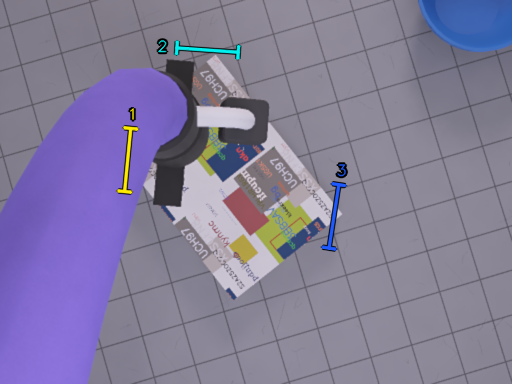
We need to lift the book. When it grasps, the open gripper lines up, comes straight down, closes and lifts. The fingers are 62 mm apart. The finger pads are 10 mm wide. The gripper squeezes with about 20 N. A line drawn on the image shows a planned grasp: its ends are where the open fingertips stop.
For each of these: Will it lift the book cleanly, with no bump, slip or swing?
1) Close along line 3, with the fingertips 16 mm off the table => No
